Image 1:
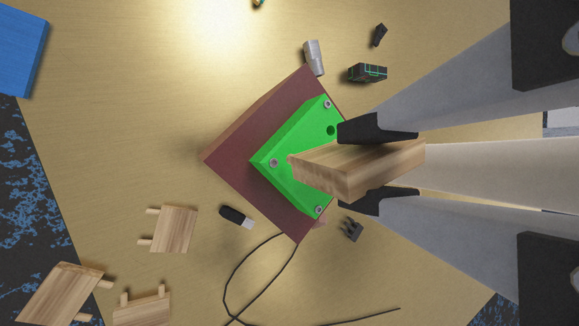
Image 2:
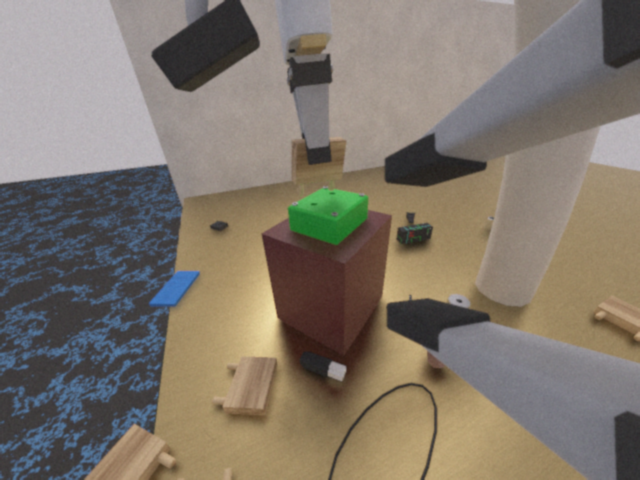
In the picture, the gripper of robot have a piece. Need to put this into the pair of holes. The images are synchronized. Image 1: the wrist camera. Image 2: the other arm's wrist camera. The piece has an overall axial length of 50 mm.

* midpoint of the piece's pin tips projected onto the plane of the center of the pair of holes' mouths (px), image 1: [306, 150]
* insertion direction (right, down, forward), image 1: [-0.44, -0.06, 0.90]
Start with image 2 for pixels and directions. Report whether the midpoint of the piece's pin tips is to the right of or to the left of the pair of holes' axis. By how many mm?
6.9 mm left
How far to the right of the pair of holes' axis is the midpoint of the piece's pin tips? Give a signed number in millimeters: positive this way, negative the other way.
-6.9
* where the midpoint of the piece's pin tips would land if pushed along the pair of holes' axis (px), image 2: [316, 199]
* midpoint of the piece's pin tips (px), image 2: [316, 191]
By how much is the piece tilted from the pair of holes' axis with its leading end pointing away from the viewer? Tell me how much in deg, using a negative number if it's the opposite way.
6
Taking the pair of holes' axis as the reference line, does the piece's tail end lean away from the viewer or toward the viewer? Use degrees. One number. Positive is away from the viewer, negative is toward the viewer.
-6
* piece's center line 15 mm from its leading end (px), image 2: [317, 177]
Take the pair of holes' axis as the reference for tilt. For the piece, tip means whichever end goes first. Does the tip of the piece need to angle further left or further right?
Further right
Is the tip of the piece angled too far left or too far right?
Too far left
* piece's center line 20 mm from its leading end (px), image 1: [337, 155]
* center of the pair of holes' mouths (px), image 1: [315, 147]
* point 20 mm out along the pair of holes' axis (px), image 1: [335, 147]
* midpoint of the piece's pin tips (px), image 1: [313, 150]
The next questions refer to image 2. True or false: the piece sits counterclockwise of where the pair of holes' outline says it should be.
False.
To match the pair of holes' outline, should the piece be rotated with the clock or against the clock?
against
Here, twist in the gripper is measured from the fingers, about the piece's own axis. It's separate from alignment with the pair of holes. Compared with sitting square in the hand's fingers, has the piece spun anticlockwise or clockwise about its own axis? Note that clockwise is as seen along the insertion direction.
anticlockwise
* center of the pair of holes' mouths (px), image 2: [323, 198]
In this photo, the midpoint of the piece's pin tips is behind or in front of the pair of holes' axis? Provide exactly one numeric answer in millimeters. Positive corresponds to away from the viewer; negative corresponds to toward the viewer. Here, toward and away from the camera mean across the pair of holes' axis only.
-3.0
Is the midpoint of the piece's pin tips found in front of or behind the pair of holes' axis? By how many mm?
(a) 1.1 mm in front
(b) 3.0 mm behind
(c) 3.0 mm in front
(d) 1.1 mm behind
c
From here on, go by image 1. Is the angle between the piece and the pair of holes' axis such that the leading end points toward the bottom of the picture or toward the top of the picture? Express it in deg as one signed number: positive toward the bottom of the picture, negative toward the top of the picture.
-7
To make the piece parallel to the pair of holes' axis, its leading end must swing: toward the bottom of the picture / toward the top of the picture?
down
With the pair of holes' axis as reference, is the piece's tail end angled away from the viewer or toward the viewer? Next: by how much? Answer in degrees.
5 degrees away
